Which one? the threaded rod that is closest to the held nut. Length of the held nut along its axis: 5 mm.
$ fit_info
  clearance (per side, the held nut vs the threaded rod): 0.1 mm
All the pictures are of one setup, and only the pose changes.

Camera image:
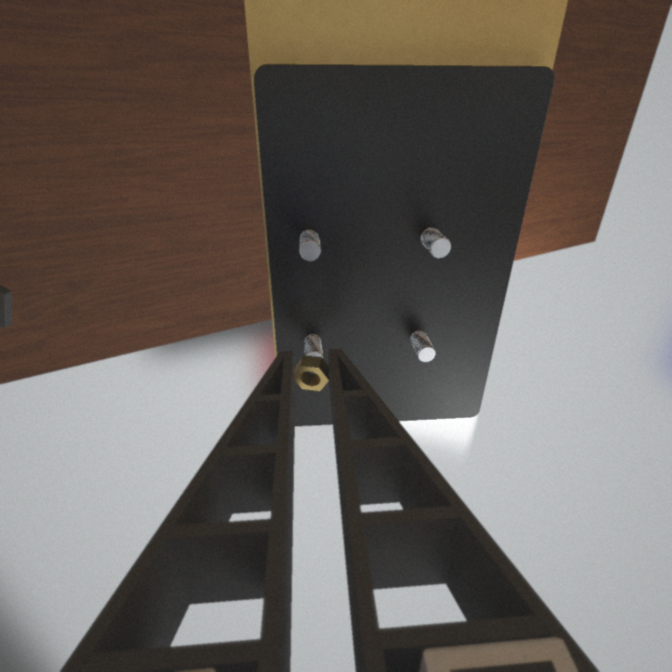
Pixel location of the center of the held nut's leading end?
(313, 367)
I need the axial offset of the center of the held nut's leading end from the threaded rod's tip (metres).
0.0063 m

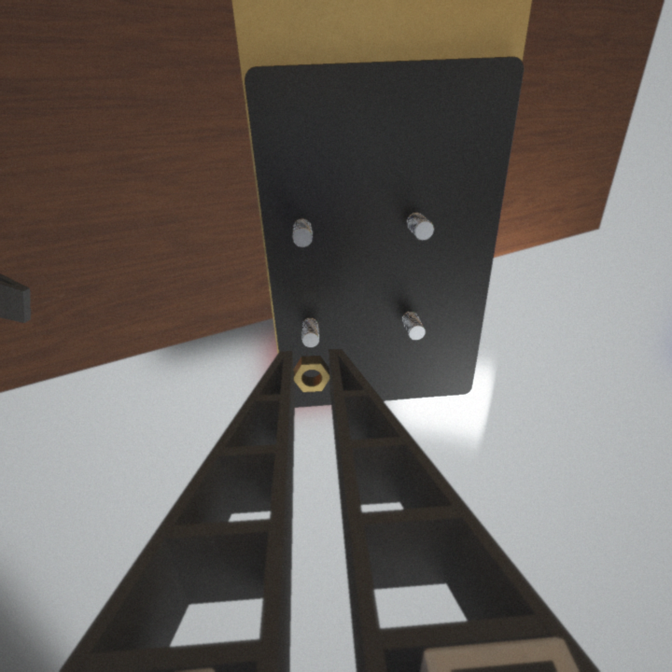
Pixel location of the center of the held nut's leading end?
(311, 368)
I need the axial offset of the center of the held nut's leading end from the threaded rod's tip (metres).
0.0174 m

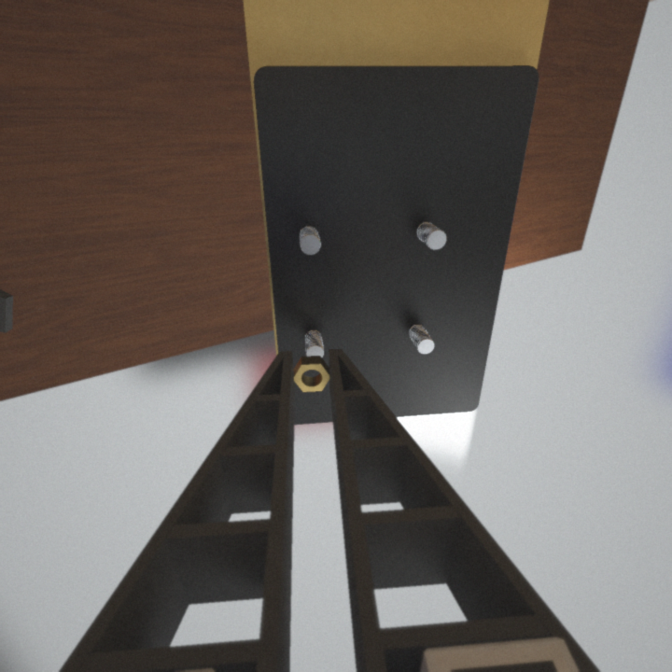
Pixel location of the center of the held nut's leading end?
(311, 368)
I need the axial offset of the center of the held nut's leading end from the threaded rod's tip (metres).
0.0090 m

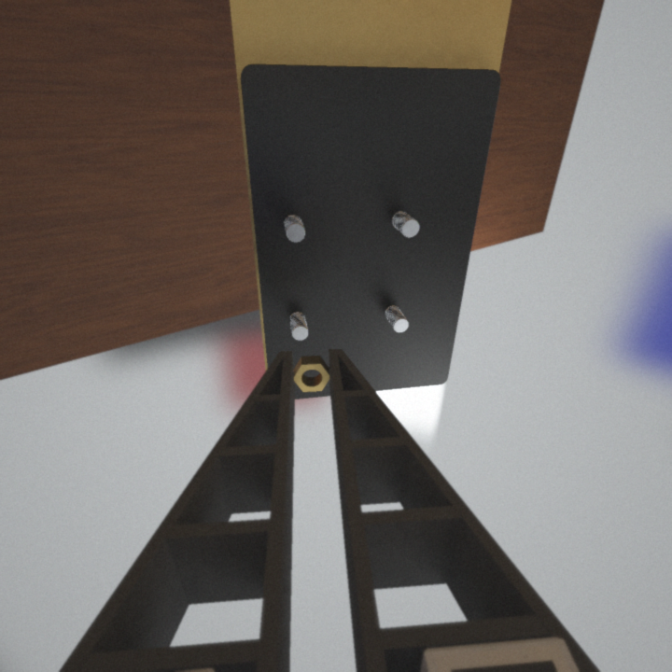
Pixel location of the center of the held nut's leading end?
(311, 368)
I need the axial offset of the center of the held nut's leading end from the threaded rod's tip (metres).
0.0223 m

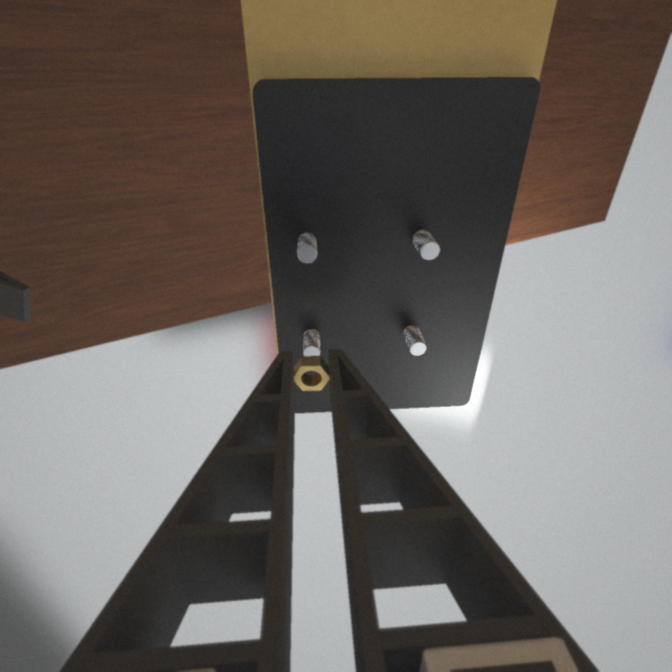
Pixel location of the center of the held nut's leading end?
(311, 367)
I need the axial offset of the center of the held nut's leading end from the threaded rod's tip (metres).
0.0150 m

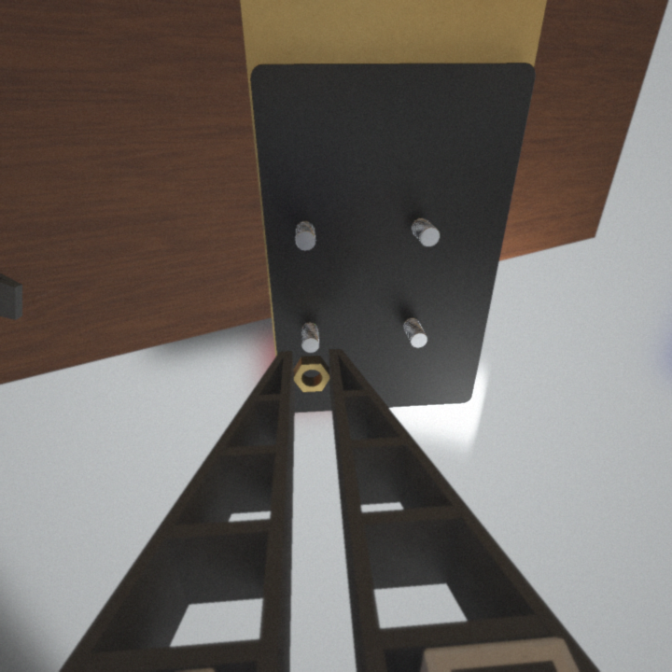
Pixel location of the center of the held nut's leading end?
(311, 368)
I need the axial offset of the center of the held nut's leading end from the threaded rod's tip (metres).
0.0140 m
